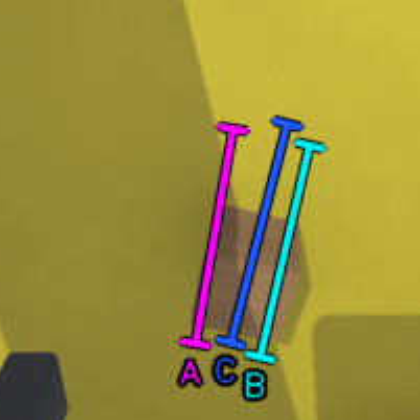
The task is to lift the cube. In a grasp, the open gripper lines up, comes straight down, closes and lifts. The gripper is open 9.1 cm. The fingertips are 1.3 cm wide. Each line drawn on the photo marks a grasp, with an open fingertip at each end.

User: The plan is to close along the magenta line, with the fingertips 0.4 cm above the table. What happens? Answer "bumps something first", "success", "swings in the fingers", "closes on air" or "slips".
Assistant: success
